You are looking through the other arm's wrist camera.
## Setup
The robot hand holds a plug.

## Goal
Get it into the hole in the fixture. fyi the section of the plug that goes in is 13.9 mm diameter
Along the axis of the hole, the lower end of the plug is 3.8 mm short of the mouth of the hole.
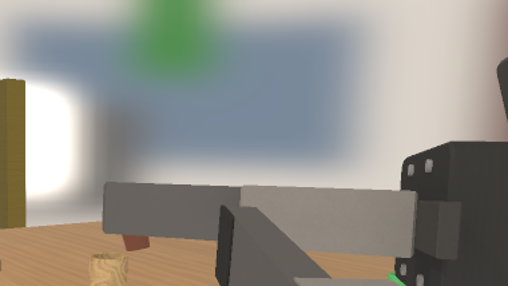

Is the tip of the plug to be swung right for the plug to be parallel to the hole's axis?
No
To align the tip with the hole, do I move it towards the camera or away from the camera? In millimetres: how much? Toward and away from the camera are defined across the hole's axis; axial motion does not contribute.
Hard to tell from this view: probably between 9 mm towards and 5 mm away. A closer look or another angle would help.
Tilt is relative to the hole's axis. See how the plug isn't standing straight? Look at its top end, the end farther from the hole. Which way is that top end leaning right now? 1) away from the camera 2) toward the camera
1
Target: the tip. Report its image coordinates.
(138, 248)
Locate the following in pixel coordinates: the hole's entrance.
(108, 256)
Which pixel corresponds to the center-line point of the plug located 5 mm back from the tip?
(136, 238)
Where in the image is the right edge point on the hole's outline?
(123, 256)
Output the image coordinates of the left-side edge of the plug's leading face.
(126, 251)
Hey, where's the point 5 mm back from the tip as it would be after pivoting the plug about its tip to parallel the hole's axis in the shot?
(138, 238)
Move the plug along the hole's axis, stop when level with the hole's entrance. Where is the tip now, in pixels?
(137, 256)
